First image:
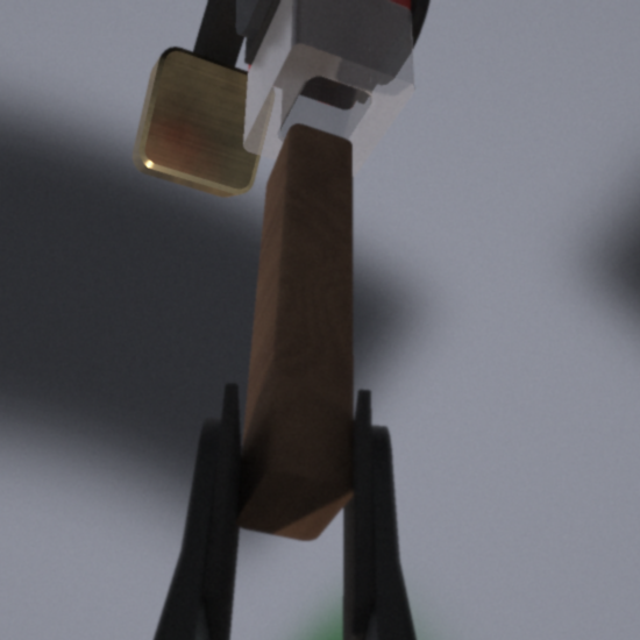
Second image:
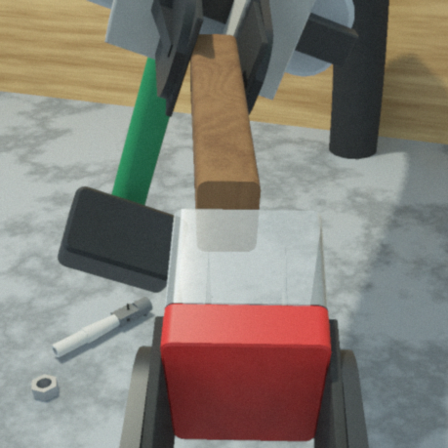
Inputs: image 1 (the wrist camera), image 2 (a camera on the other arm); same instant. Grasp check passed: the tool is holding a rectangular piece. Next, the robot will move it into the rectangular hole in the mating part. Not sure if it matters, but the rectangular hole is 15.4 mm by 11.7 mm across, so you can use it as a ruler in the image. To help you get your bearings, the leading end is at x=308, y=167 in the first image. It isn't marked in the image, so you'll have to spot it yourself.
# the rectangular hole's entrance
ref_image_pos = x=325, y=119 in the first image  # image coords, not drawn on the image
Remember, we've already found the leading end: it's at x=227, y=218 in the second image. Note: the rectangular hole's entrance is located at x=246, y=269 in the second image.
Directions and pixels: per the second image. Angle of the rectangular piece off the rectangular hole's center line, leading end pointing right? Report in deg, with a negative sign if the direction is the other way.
5
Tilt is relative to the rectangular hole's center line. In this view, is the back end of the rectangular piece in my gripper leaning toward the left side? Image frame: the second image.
Yes
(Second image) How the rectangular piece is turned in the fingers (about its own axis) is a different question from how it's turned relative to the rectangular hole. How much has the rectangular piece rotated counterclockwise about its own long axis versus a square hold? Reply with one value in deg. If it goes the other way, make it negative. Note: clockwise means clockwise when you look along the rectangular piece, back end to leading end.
-18
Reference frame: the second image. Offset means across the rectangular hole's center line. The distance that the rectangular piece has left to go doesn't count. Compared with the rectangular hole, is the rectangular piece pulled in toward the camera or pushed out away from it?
Pushed out
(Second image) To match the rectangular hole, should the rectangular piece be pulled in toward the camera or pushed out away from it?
Pulled in
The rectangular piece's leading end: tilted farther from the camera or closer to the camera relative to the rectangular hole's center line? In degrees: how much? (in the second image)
Closer, 10 degrees
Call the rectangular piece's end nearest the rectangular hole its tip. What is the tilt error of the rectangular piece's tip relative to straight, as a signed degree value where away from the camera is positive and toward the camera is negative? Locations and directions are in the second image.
-10°
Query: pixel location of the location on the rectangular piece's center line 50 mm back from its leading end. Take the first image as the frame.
x=296, y=420
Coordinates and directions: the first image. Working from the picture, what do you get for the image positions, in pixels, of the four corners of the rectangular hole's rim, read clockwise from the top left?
x=311, y=74, x=377, y=97, x=337, y=158, x=276, y=139
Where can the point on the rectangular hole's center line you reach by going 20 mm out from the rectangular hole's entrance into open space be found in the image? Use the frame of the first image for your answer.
x=324, y=214
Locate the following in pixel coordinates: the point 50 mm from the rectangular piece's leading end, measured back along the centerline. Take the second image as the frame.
x=215, y=89
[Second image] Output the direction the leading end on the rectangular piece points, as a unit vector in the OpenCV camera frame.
[0.06, 0.71, -0.70]
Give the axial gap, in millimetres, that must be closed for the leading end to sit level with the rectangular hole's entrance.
12.7 mm
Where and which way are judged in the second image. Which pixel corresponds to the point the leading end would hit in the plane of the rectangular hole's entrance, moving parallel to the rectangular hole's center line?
x=225, y=274
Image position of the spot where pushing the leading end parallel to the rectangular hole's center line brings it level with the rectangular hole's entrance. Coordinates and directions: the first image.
x=309, y=107
